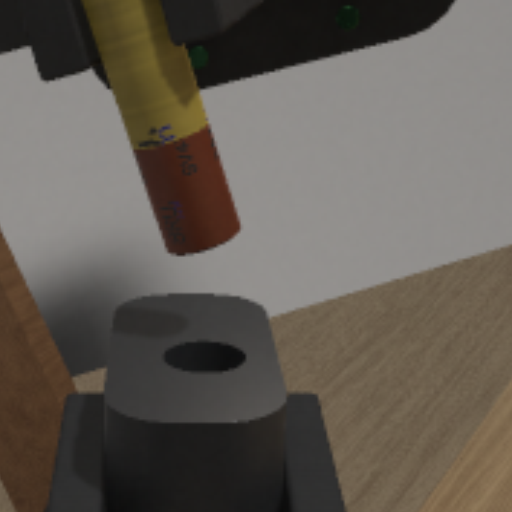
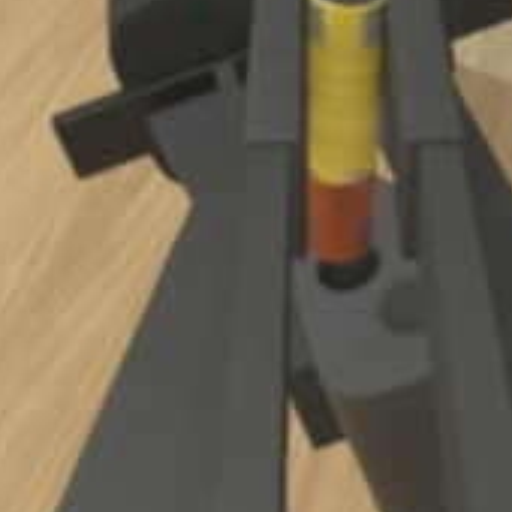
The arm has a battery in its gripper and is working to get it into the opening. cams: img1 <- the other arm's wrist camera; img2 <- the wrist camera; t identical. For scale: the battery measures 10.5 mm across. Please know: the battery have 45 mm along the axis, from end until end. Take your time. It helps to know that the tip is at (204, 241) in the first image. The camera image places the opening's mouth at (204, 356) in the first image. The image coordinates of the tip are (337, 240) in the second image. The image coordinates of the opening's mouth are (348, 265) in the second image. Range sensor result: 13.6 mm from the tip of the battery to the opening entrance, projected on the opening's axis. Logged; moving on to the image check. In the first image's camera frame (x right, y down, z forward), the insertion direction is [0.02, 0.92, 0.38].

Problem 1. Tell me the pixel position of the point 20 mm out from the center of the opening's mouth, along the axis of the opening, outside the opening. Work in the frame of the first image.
(206, 210)
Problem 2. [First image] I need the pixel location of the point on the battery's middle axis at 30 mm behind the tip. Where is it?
(133, 21)
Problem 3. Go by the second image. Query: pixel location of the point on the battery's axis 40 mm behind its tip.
(347, 13)
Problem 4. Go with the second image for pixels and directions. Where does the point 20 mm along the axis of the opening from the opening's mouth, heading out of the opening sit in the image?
(314, 176)
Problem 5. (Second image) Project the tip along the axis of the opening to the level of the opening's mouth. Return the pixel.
(360, 300)
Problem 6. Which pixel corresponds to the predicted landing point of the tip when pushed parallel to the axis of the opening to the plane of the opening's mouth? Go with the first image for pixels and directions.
(203, 335)
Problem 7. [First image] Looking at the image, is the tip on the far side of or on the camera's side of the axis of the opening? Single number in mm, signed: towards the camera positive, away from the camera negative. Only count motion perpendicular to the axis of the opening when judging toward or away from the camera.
-8
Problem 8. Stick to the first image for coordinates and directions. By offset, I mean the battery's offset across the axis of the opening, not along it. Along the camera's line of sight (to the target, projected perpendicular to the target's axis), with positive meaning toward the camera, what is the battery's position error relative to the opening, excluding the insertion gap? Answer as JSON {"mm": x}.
{"mm": -8}
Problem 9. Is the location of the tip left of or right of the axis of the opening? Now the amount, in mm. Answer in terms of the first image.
0 mm
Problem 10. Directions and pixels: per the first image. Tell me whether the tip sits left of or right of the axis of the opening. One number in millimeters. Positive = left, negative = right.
0
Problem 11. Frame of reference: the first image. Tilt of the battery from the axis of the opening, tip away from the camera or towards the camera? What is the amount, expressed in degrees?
0°
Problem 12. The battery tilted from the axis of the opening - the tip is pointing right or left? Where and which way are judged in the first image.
Right
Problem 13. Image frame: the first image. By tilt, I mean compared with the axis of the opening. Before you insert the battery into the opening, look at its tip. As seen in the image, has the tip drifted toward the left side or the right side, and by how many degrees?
The right side, 18 degrees
